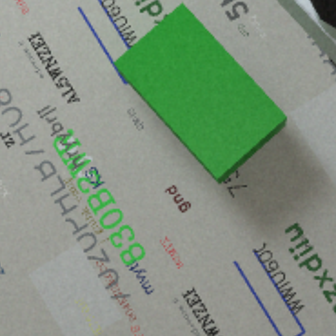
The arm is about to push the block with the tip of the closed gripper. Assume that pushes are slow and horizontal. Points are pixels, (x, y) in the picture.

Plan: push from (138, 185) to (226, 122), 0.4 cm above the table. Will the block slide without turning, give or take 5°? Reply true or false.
false
